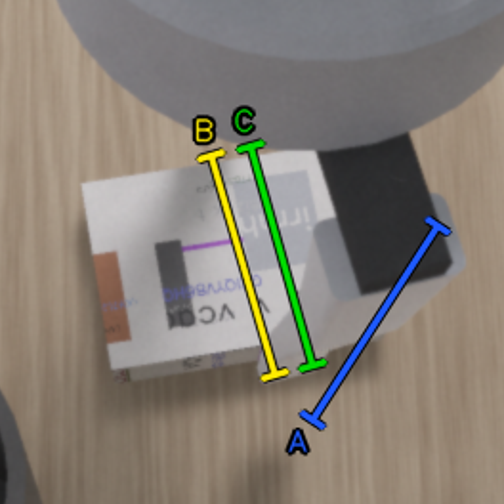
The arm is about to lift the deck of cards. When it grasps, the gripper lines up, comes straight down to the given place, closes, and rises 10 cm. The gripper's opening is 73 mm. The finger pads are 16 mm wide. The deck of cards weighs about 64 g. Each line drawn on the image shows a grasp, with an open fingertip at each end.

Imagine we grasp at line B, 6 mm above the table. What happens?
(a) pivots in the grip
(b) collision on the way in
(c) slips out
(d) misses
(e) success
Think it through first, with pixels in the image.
Open fingertips: [211, 155] and [274, 375]
Way in: clear.
The fingers overlap it by 10 mm from their tips.
Width at the pads: 59 mm
Once gripped, the pads press on it about 5° from head-on.
Weight: about 64 g
Center of mass: [233, 262], 3 mm horizontally from the middle of where it's gripped
The pads can hold that.
Answer: e
